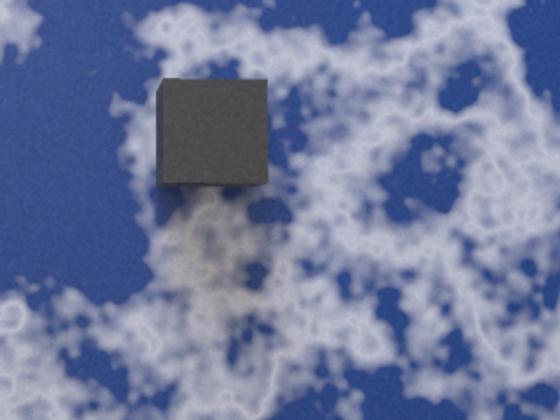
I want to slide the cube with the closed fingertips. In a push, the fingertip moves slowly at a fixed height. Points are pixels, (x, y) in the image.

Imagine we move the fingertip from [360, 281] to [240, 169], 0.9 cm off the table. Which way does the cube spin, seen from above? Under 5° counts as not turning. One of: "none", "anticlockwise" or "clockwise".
none
